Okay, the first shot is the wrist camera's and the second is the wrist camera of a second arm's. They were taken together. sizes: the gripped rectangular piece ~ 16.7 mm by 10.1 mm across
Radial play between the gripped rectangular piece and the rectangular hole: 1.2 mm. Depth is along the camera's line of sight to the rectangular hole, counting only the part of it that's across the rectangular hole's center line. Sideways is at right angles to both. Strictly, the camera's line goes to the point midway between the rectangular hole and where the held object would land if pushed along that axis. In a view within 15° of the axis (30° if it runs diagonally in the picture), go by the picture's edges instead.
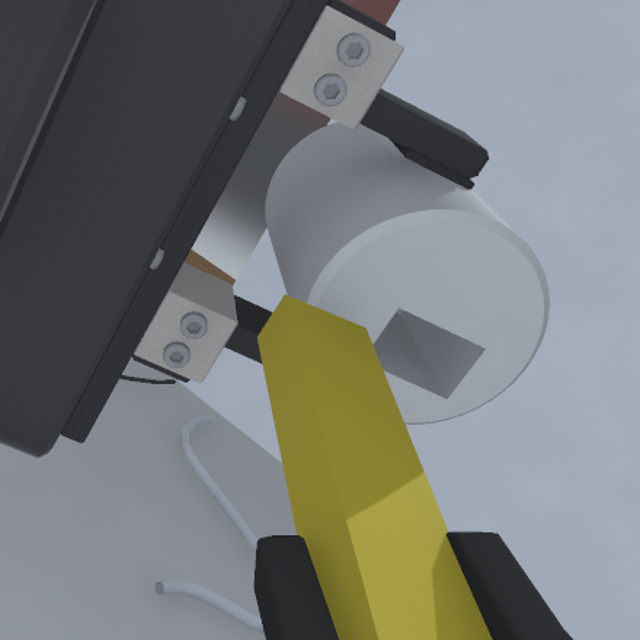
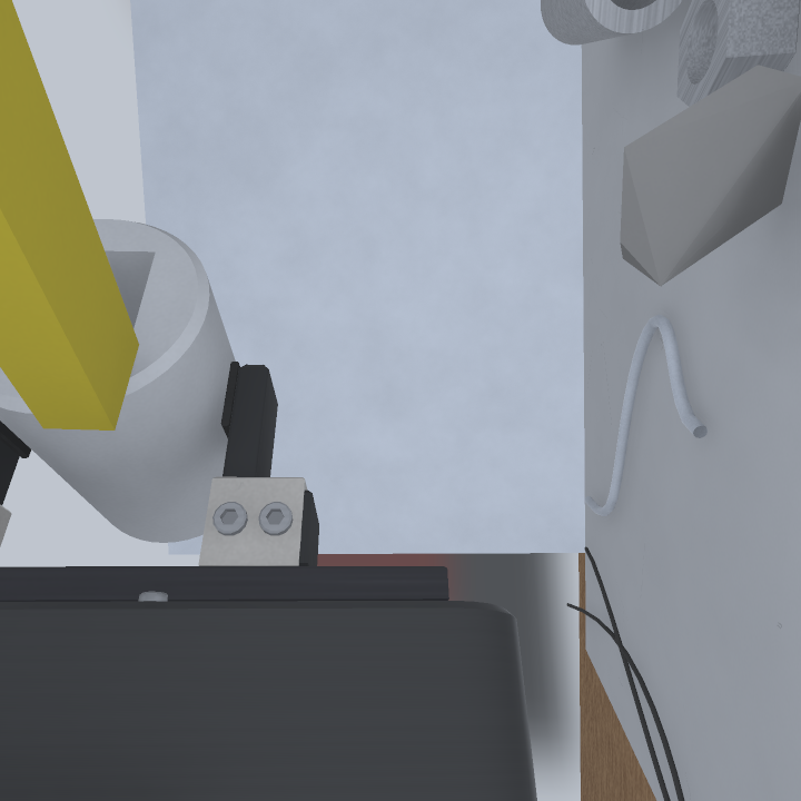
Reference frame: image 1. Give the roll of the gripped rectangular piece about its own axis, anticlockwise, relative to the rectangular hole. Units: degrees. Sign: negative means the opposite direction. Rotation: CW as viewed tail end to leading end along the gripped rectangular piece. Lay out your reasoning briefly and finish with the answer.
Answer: Across its leading end, its midline runs from (270, 316) to (350, 348)
Matched to the rectangular hole, that would run from (271, 315) to (350, 349)
So it's rolled about 1° anticlockwise
So: 1

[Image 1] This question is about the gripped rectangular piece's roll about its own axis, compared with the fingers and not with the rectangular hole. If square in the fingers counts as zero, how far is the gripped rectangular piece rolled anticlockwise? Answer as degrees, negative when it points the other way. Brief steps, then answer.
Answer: Across its leading end, its midline runs from (270, 316) to (350, 348)
Square in the fingers, that would run from (265, 331) to (357, 333)
So it's rolled about 24° clockwise
So: -24

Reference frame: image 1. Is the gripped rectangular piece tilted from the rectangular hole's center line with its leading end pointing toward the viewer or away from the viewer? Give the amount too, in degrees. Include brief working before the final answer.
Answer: Leading end at (311, 332)
50 mm back along its center line: (376, 549)
If it were straight, that would be at (373, 521)
The difference has a component of 28.7 px away from the viewer
At about 6.1 px/mm, that's 28.7 / 6.1 = 4.7 mm
Its tail end leans asin(4.7 / 50) = 5° that way, so its leading end points toward the viewer
So: toward, 5 degrees

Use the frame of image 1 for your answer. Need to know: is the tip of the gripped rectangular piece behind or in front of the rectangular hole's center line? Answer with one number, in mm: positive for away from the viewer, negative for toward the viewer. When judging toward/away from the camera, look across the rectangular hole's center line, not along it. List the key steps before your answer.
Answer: Image 1: leading end at (311, 332), rectangular hole at (423, 354)
Image 2: leading end at (94, 384), rectangular hole at (109, 289)
Let g be the gap along the axis, d the offset away from image 1's camera, and s the offset to the right in image 1
s ≈ -16.7 mm
In image 1 it looks -12.2 mm out along the axis: 0.56 g + 0.82 d + 0.08 s = -12.2
In image 2 it looks -8.8 mm across the axis (right is positive): 0.94 d - 0.34 s = -8.8
Solving: g = 3.2 mm, d = -15.4 mm
So: -15.4
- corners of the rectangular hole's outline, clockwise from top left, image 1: (398, 307), (486, 348), (447, 399), (361, 360)
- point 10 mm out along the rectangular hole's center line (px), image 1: (439, 383)
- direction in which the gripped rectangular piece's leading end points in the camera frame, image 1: [0.00, -0.52, 0.86]
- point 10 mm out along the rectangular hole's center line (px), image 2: (87, 247)
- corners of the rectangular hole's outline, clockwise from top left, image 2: (88, 250), (155, 251), (132, 331), (59, 330)
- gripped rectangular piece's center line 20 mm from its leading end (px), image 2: (46, 291)
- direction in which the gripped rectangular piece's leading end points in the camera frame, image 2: [-0.11, 0.58, 0.81]
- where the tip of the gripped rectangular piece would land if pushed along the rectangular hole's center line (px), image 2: (101, 394)
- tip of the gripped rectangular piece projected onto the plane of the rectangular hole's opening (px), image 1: (308, 324)
